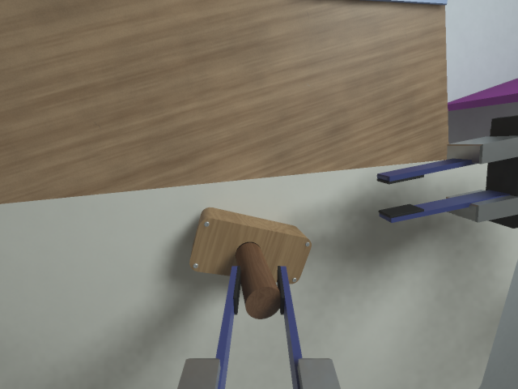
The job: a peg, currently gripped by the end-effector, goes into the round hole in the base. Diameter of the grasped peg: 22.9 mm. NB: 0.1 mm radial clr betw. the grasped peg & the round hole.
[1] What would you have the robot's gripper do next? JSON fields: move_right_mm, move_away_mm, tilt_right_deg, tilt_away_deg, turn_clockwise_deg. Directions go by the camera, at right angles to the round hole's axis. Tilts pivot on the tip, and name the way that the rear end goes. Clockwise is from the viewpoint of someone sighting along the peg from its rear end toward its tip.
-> {"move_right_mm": 0.0, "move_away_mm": 0.0, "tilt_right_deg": 0, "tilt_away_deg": 0, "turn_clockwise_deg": 0}
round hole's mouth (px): (248, 253)
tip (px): (248, 254)
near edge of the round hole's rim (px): (244, 242)
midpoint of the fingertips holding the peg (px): (259, 273)
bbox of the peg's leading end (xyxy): [235, 242, 261, 266]
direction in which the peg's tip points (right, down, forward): [-0.21, -0.24, 0.95]
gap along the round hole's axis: 1.7 mm
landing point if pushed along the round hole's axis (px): (248, 253)
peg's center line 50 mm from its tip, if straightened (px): (262, 295)
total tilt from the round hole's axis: 0°
